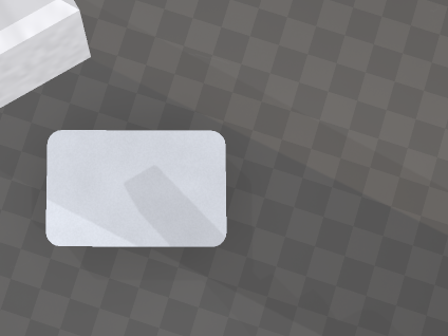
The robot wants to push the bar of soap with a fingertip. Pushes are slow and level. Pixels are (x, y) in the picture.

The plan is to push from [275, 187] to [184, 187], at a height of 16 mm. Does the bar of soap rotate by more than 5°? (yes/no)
no
